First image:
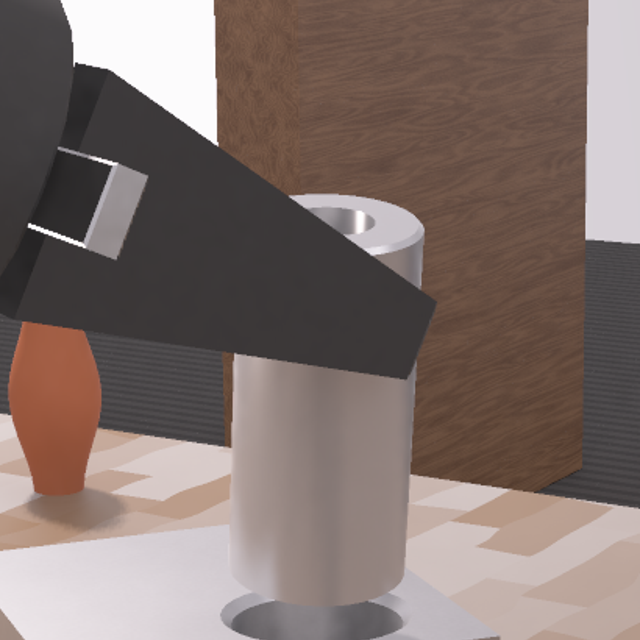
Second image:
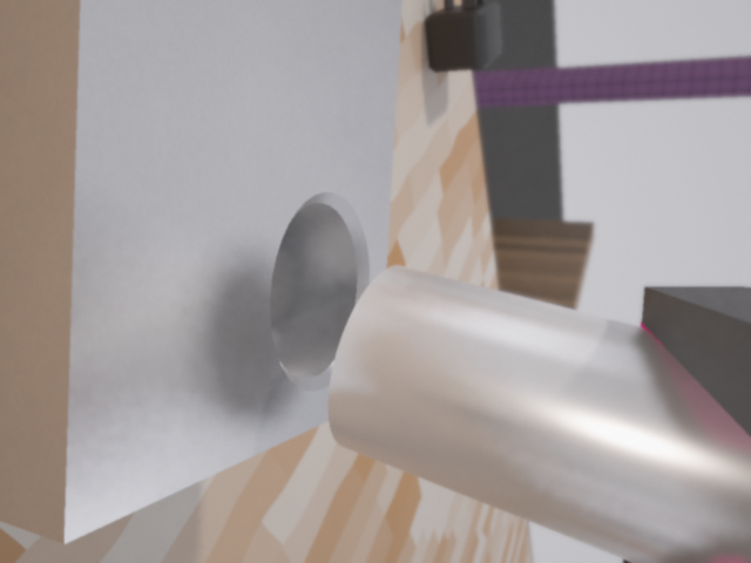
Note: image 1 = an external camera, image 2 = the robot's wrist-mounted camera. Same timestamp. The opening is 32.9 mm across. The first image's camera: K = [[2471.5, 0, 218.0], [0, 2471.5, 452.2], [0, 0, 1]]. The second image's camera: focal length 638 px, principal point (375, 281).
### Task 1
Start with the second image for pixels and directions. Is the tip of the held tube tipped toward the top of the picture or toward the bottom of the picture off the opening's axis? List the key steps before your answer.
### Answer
Tip at (377, 356)
50 mm back along its center line: (689, 457)
If it were straight, that would be at (699, 401)
The difference has a component of 57.6 px toward the bottom of the picture
At about 7.16 px/mm, that's 57.6 / 7.16 = 8.0 mm
Its rear end leans asin(8.0 / 50) = 9° that way, so its tip points toward the top of the picture
So: Up
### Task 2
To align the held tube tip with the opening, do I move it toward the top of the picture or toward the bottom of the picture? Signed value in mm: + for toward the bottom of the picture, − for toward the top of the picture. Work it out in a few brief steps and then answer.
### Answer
Tip at (377, 356), opening at (326, 291)
Gap along the axis ≈ 12.8 mm
Pushed straight in, it lands at (314, 347)
Its miss has a component of 56.8 px toward the bottom of the picture
Scale that way ≈ 5.45 px/mm
Offset = 56.8 / 5.45 = 10.4 mm
So: -10.4
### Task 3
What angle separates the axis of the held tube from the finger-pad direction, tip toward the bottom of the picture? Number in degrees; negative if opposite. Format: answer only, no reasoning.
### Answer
-9
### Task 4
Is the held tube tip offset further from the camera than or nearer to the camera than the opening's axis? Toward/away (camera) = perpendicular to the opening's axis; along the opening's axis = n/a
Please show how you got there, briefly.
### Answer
The second image: tip at (377, 356), opening at (326, 291)
The first image: tip at (316, 566), opening at (316, 613)
Let g be the gap along the axis, d the offset away from the second image's camera, and s the offset downward in the second image
s ≈ 10.4 mm
In the second image it looks 9.9 mm out along the axis: 0.87 g + 0.48 d - 0.02 s = 9.9
In the first image it looks 0.1 mm across the axis (right is positive): 0.98 d + 0.21 s = 0.1
Solving: g = 12.8 mm, d = -2.1 mm
So: Nearer
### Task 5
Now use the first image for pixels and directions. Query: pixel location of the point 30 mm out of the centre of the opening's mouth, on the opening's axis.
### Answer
(314, 461)
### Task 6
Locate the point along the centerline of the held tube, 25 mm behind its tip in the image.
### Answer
(321, 442)
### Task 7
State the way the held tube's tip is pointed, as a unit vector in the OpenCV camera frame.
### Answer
[-0.02, 0.92, 0.40]
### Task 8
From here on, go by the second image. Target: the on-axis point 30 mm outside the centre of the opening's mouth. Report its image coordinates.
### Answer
(484, 307)
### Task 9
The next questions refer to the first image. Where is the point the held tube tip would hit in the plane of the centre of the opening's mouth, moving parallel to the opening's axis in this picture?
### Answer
(317, 631)
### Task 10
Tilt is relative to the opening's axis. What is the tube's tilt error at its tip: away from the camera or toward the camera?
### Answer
The tip is off by 9° away from the camera.
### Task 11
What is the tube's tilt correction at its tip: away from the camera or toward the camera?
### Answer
The tip needs 9° toward the camera.
